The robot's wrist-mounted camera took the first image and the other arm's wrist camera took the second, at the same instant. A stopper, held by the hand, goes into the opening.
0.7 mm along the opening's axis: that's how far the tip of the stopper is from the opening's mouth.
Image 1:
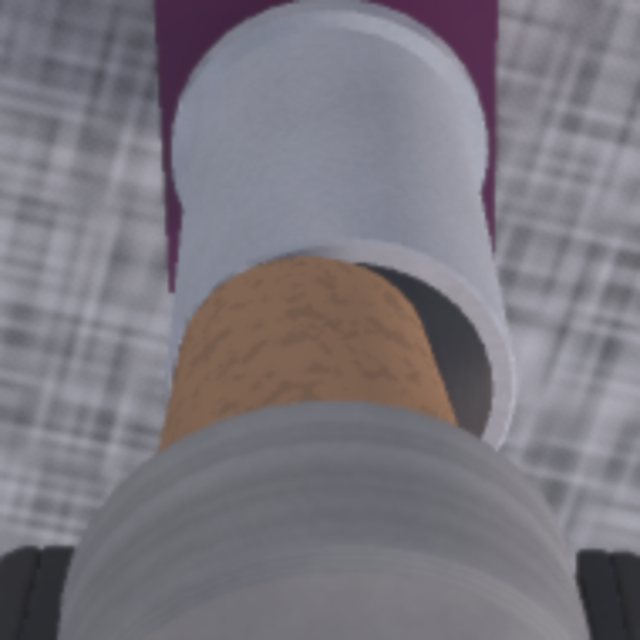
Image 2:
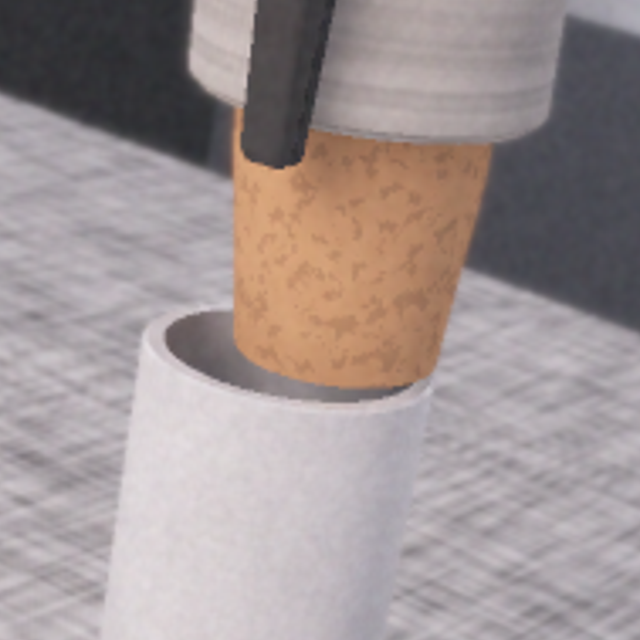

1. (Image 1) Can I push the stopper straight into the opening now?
Not yet. Tilt the stopper's rear end 2 degrees towards the camera, pivoting on its tip. Shift the stopper 3.2 mm right and 3.8 mm away from the camera. Then slide it straight in.
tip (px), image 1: (303, 363)
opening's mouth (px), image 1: (341, 395)
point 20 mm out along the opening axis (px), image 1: (349, 557)
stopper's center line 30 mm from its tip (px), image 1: (321, 633)
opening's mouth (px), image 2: (290, 353)
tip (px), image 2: (336, 349)
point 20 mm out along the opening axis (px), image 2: (322, 167)
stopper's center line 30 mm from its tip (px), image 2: (372, 67)
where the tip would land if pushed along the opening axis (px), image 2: (335, 355)
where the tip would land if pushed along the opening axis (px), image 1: (303, 358)
